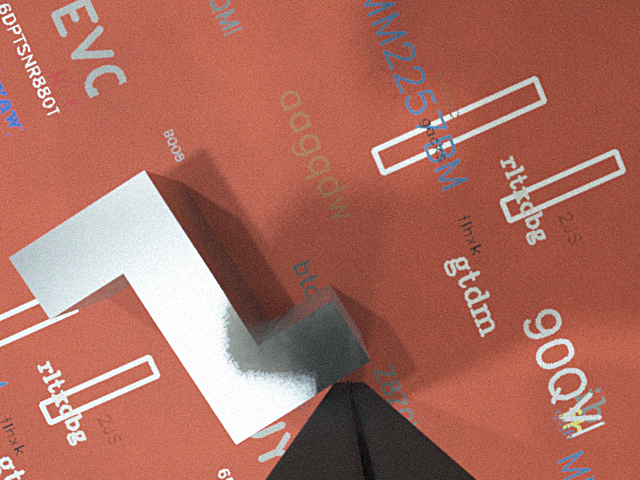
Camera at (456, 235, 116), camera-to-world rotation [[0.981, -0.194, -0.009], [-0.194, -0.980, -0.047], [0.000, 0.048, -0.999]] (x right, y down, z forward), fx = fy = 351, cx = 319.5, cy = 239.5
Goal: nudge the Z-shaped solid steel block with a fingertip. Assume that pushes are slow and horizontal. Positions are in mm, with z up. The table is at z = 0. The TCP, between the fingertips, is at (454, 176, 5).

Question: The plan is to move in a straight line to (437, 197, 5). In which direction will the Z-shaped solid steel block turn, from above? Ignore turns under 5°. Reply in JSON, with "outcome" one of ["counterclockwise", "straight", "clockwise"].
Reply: {"outcome": "straight"}
